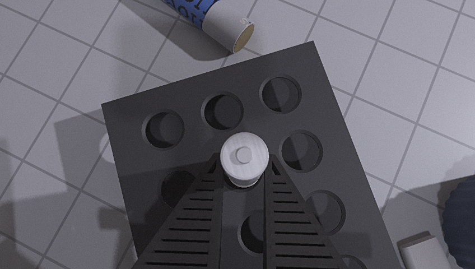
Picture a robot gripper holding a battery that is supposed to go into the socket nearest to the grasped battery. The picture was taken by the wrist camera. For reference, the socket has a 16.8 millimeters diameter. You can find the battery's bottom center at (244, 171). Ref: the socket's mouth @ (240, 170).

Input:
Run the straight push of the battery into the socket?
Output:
No. Move the battery 1.5 mm to the left. Then push it straight in.
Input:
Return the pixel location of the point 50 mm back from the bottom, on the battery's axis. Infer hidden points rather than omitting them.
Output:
(244, 155)
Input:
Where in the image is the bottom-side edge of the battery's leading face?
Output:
(244, 187)
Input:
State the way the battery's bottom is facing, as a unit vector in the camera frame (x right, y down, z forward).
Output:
[0.02, 0.19, 0.98]
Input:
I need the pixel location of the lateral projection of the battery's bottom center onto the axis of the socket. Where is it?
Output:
(240, 169)
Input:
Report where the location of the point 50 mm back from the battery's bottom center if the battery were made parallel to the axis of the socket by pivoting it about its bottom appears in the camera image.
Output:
(244, 154)
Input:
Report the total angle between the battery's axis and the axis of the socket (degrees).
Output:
0°
